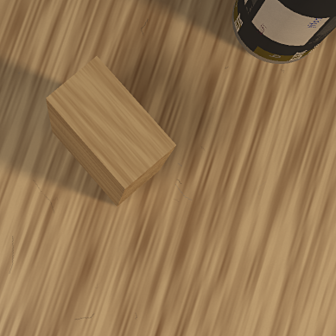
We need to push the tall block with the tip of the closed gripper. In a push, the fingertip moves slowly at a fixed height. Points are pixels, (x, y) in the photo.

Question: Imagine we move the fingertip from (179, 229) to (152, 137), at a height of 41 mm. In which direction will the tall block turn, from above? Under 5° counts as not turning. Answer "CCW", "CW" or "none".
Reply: CCW
